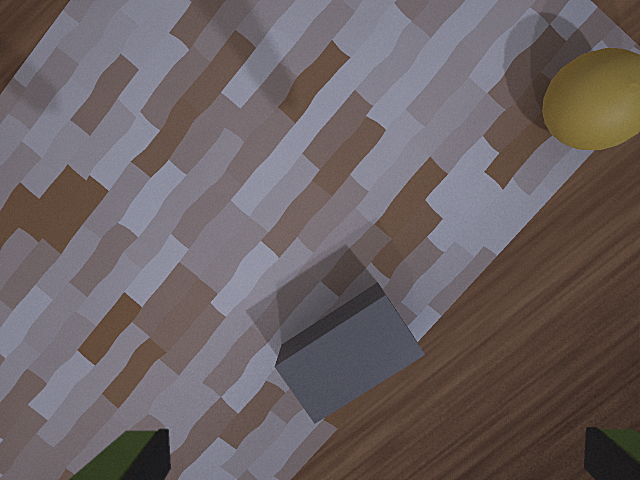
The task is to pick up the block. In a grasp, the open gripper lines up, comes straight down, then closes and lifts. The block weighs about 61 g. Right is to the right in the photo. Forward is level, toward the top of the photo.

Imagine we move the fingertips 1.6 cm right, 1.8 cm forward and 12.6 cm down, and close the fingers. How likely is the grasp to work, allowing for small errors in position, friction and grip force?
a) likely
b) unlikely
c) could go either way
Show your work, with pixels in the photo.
Open fingertips: [290, 271] and [466, 269]
Their height above the table: 0.7 cm
Way in: clear.
Between the pads: nothing. They close 0.3 cm to the side of it.
Answer: b

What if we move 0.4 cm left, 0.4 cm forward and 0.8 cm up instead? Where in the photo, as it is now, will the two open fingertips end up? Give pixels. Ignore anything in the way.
[136, 452] and [587, 451]

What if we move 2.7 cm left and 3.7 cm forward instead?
[43, 288] and [469, 283]

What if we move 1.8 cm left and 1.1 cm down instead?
[118, 420] and [485, 419]
